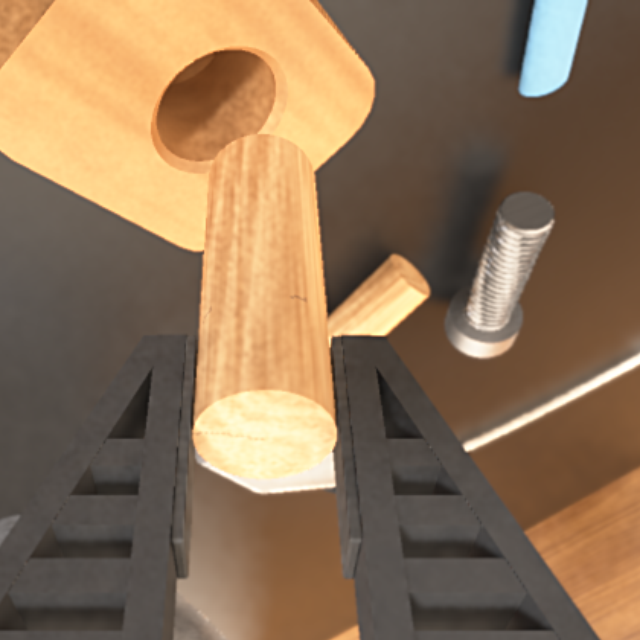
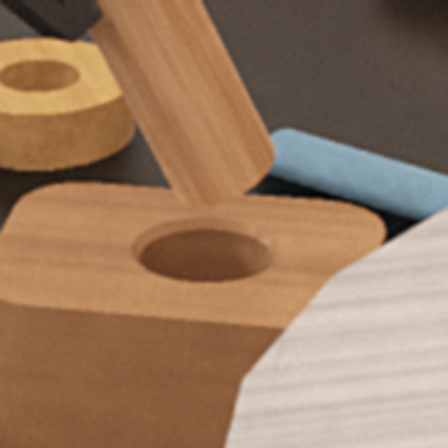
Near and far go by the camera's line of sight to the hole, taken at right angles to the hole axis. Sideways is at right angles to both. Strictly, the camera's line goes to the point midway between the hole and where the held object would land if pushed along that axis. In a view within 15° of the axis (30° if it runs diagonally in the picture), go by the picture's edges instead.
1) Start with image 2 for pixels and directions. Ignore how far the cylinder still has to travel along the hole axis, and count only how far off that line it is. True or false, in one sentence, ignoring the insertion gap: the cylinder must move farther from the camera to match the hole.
True, it must move farther from the camera.
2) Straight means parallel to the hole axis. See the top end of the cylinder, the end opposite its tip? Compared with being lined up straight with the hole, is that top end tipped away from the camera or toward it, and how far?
Toward the camera, 7.5 degrees.
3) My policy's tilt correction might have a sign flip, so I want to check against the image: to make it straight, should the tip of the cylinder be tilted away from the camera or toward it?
The tip should be tilted toward the camera.
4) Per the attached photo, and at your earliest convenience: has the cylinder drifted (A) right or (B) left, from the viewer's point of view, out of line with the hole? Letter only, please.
A
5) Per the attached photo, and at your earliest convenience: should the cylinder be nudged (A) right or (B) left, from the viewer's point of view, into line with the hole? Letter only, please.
B
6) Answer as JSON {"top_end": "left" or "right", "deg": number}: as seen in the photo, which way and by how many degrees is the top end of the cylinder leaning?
{"top_end": "left", "deg": 25.2}
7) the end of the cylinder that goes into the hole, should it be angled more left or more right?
left
